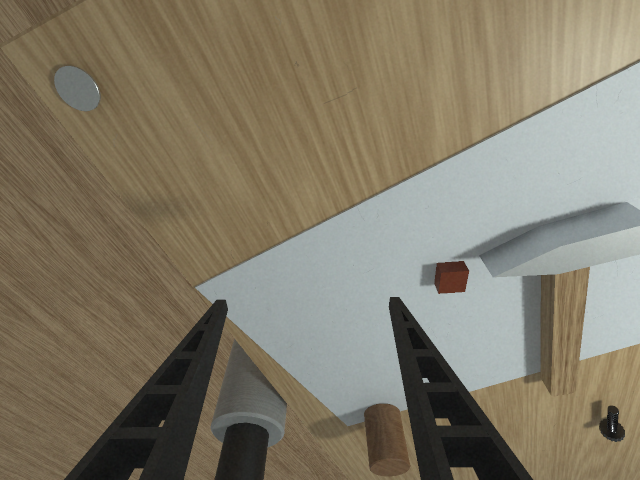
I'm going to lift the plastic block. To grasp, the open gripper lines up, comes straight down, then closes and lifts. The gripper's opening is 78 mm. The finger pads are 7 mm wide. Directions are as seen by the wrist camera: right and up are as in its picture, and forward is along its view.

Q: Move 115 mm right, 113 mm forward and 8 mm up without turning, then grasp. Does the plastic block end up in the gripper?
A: Yes

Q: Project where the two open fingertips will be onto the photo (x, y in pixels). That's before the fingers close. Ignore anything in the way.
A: [404, 268] and [500, 266]
